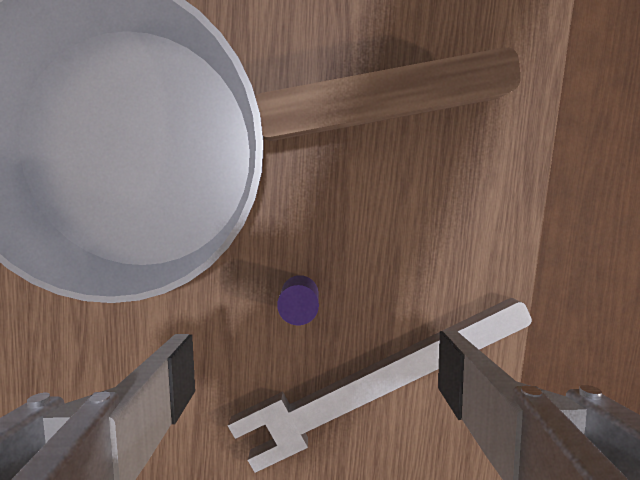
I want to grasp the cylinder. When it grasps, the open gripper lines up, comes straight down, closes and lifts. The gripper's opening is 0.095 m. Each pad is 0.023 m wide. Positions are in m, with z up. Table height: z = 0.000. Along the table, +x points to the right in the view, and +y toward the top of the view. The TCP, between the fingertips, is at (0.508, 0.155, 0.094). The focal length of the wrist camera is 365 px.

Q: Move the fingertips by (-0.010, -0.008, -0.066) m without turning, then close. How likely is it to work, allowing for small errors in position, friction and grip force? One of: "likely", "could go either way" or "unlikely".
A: unlikely

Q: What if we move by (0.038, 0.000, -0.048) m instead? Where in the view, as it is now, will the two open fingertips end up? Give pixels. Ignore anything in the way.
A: (297, 320) and (479, 318)

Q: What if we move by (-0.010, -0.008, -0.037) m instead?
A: (198, 345) and (392, 342)

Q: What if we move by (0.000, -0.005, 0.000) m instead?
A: (194, 374) and (438, 371)

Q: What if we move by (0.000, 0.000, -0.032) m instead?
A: (216, 331) and (415, 329)

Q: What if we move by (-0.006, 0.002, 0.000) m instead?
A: (177, 358) and (423, 354)

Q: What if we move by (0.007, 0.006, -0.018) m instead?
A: (222, 329) and (440, 326)

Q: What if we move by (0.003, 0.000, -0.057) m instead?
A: (233, 315) and (408, 312)
